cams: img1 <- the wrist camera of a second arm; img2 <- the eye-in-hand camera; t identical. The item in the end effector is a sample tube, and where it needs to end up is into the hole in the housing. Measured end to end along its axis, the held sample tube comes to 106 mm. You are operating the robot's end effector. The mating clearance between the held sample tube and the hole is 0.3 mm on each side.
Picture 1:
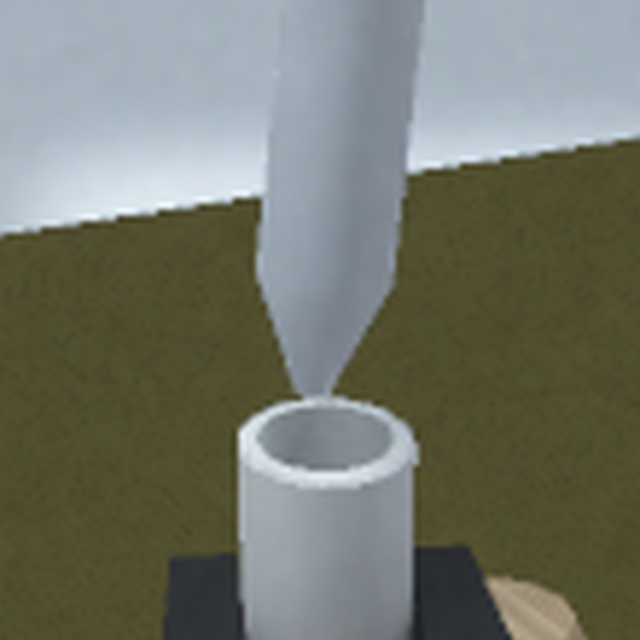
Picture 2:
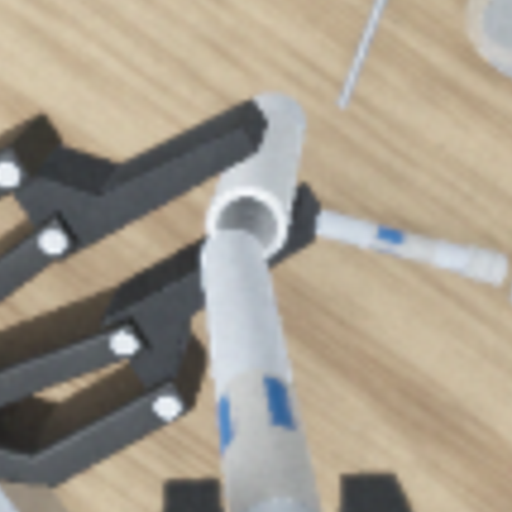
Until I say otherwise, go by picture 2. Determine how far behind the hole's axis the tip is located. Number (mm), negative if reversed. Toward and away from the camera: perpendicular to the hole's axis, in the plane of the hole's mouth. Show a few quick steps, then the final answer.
Picture 2: tip at (229, 235), hole at (246, 225)
Picture 1: tip at (311, 392), hole at (325, 437)
Let g be the gap along the axis, d the offset away from picture 2's camera, and s the offset to the right in picture 2
s ≈ -2.3 mm
In picture 2 it looks 2.3 mm out along the axis: 0.36 g + 0.93 d + 0.01 s = 2.3
In picture 1 it looks 3.3 mm out along the axis: 0.88 g - 0.31 d + 0.37 s = 3.3
Solving: g = 4.9 mm, d = 0.6 mm
Final answer: 0.6

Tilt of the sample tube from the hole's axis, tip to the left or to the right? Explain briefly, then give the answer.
Tip at (229, 235)
50 mm back along its center line: (255, 395)
If it were straight, that would be at (187, 380)
The difference has a component of 70.1 px to the right
At about 8.07 px/mm, that's 70.1 / 8.07 = 8.7 mm
Its back end leans asin(8.7 / 50) = 10° that way, so its tip points to the left
Final answer: left

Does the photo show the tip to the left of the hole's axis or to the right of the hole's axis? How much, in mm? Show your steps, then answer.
Tip at (229, 235), hole at (246, 225)
Gap along the axis ≈ 4.9 mm
Pushed straight in, it lands at (232, 225)
Its miss has a component of 13.6 px to the left
Scale that way ≈ 6.05 px/mm
Offset = 13.6 / 6.05 = 2.2 mm
Final answer: 2.2 mm left
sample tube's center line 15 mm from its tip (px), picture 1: (332, 192)
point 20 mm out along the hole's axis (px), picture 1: (323, 187)
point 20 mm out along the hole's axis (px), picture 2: (234, 272)
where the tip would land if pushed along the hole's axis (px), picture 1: (312, 450)
